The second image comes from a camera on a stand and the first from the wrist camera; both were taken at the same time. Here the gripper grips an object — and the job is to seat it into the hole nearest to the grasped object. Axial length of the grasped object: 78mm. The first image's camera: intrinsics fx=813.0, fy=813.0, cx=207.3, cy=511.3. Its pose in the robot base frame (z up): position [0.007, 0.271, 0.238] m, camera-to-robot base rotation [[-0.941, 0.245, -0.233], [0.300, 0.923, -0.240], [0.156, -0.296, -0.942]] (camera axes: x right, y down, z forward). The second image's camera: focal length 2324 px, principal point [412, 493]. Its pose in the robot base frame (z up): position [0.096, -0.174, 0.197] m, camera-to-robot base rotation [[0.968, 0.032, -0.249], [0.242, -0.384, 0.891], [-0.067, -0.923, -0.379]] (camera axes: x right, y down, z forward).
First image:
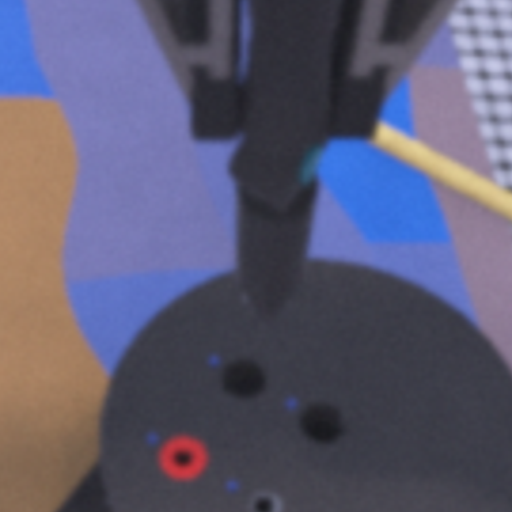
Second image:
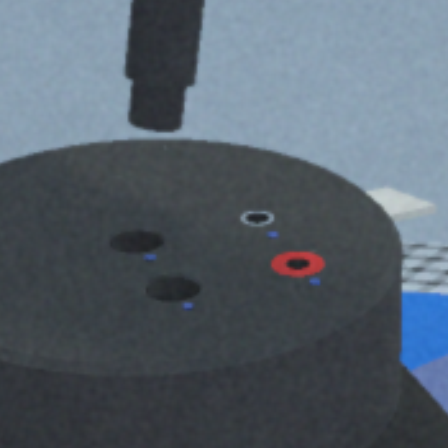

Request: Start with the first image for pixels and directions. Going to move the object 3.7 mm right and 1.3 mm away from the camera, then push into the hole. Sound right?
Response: Not yet. That move goes the wrong way. Swing the object's back end 12° away from the camera, pivoting on its tip. Shift the object 3.7 mm left and 1.3 mm away from the camera. Then push it straight in.
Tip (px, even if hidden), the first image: [267, 296]
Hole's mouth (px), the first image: [244, 378]
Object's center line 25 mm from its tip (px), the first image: [273, 225]
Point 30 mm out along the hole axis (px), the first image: [248, 291]
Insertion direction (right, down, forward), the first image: [0.01, 0.41, 0.91]
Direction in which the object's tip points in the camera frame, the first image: [0.03, 0.20, 0.98]
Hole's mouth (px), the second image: [172, 287]
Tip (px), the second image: [154, 124]
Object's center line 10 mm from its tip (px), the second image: [160, 68]
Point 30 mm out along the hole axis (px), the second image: [165, 133]
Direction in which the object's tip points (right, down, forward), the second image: [-0.15, 0.91, 0.39]
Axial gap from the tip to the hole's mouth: 30.2 mm
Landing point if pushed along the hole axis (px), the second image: [162, 279]
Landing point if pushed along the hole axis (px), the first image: [260, 384]

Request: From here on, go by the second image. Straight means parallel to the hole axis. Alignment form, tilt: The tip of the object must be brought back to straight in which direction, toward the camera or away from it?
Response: The tip must be brought back 9° away from the camera.

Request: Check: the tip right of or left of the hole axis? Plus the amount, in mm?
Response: 1.8 mm left

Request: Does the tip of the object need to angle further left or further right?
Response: Further right
